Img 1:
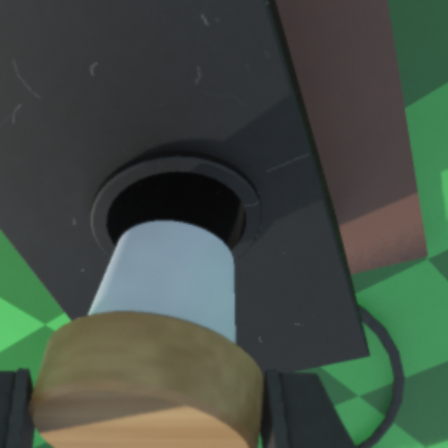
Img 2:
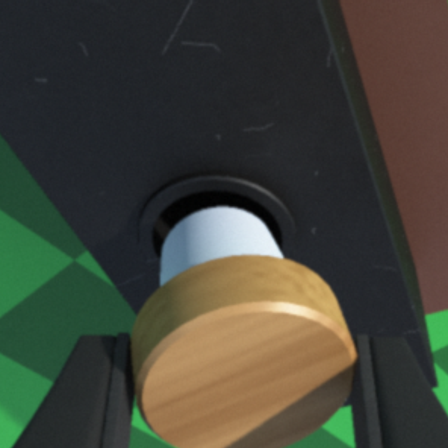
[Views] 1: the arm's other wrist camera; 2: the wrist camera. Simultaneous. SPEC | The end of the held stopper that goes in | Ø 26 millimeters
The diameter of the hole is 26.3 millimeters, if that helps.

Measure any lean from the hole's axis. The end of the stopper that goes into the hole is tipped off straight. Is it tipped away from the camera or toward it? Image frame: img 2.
away
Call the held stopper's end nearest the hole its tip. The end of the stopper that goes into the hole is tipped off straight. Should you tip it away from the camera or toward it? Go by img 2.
toward
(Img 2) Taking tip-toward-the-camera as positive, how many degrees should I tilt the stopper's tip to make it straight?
6.6 degrees
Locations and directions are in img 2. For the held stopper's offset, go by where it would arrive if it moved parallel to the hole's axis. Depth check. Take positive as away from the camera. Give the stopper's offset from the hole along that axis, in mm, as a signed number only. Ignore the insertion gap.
-2.6
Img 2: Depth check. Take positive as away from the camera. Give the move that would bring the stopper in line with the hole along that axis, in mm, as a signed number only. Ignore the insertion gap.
+2.6
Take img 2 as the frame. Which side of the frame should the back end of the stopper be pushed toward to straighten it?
Left
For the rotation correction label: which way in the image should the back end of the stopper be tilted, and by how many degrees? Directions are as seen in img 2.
Left, 9.5°
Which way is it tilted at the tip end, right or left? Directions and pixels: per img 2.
left
